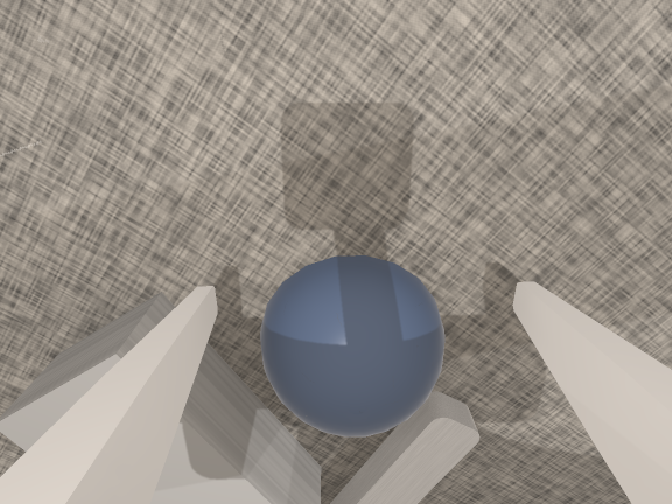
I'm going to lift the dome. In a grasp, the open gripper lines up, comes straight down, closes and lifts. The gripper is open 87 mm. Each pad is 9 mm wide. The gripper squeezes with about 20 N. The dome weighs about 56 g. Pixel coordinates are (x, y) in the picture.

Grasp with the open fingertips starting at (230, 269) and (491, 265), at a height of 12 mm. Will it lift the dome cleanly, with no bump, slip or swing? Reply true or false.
false
